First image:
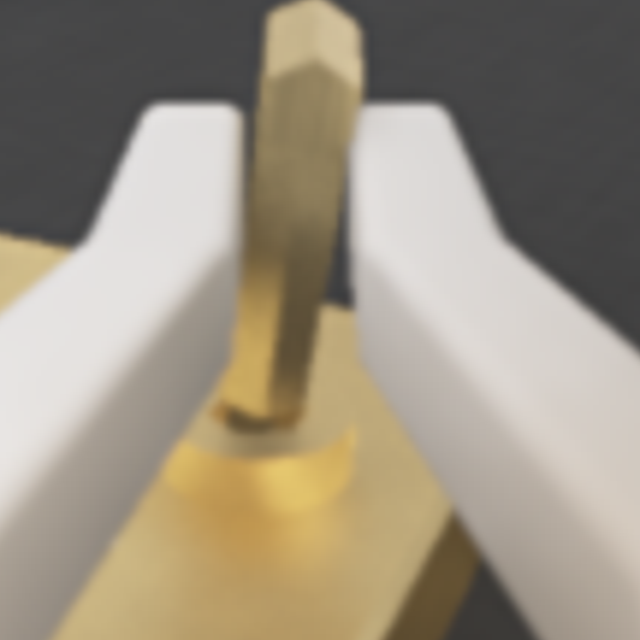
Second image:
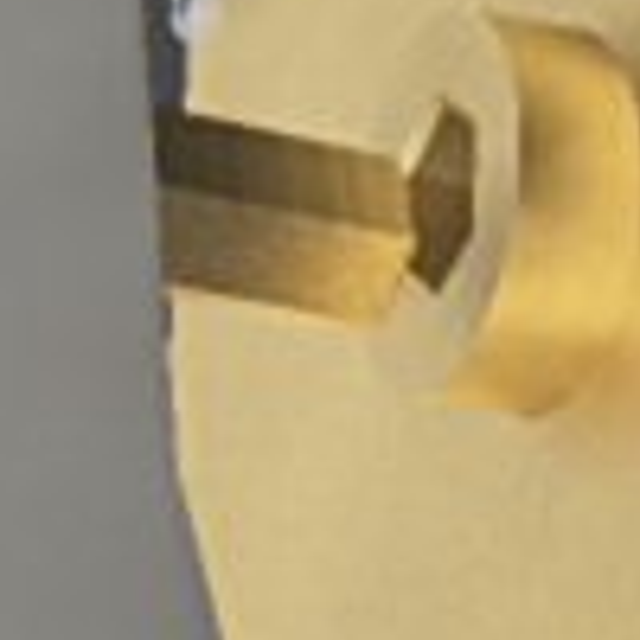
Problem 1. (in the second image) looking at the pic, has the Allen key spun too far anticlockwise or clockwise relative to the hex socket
anticlockwise

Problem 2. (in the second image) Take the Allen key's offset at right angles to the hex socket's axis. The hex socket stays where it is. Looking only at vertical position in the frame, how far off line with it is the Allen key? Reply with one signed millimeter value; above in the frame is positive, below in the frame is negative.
-3 mm

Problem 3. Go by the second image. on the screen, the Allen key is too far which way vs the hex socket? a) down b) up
a

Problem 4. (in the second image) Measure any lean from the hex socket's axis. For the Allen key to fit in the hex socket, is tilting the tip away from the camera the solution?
No

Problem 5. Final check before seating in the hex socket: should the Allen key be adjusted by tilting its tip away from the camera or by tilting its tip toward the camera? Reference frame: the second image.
It should be adjusted by tilting its tip 6° toward the camera.

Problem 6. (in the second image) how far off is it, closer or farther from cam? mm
closer, 3 mm

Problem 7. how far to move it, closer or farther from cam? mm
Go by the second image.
farther, 3 mm
